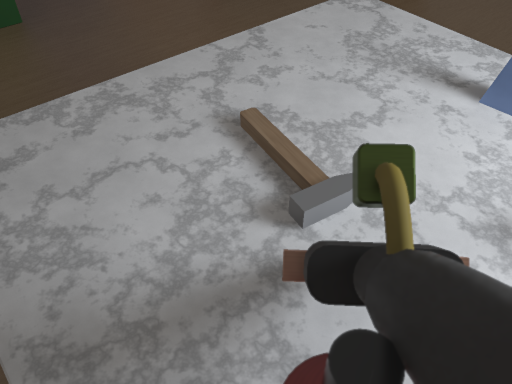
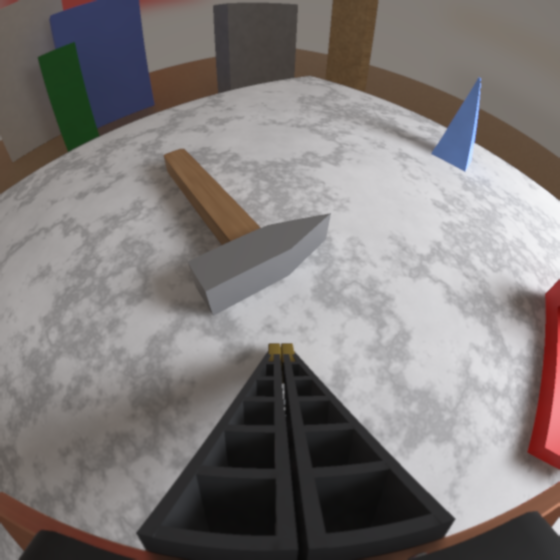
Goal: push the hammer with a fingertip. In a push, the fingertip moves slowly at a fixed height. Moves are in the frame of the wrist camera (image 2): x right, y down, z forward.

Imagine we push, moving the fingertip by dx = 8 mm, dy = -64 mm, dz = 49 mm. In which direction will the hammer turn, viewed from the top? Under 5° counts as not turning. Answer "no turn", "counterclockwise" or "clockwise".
counterclockwise
